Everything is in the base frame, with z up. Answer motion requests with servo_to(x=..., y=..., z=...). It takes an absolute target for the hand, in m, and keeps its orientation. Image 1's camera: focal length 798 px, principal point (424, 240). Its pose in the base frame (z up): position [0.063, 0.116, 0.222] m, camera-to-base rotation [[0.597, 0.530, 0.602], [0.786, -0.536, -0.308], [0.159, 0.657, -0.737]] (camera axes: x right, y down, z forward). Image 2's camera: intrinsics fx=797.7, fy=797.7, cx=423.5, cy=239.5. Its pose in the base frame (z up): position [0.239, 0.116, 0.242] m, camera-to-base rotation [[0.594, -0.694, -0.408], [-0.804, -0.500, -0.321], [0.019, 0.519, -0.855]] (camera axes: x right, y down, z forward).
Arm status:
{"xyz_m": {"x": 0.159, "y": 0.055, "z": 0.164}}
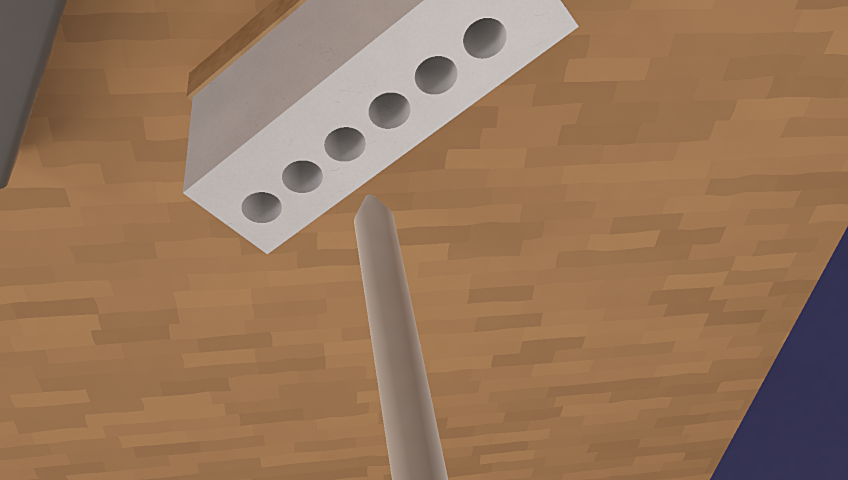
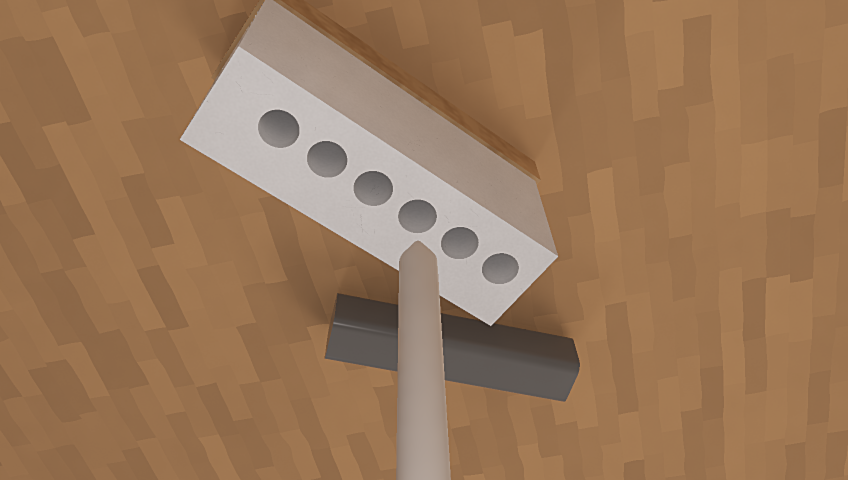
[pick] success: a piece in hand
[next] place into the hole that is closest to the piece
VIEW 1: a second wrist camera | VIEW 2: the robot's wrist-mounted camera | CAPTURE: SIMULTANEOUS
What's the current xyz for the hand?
{"x": 0.159, "y": 0.055, "z": 0.164}

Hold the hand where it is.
servo_to(x=0.159, y=0.055, z=0.164)

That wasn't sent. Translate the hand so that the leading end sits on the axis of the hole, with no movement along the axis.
servo_to(x=0.156, y=0.053, z=0.164)
